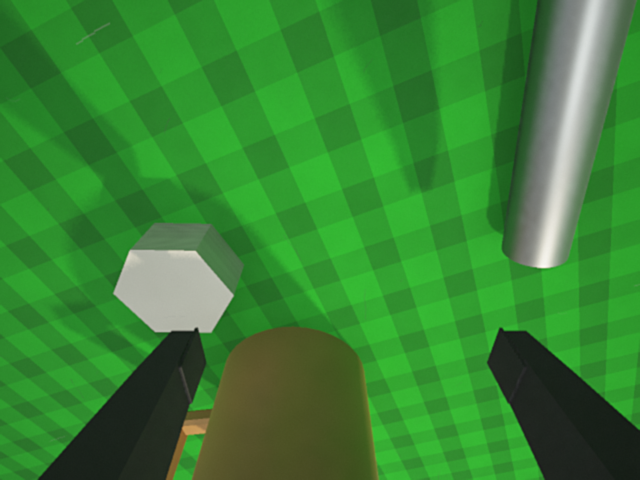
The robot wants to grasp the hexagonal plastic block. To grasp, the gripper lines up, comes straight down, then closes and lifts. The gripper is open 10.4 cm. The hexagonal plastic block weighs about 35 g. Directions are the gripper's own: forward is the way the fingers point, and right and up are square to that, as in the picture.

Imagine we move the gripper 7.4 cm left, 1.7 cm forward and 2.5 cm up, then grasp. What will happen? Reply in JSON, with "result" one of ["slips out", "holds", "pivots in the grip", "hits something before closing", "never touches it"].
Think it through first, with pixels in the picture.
Open fingertips: [2, 260] and [286, 260]
Their height above the table: 3.3 cm
Way in: clear.
Between the pads: nothing. They close 1.0 cm short of it.
Answer: {"result": "never touches it"}
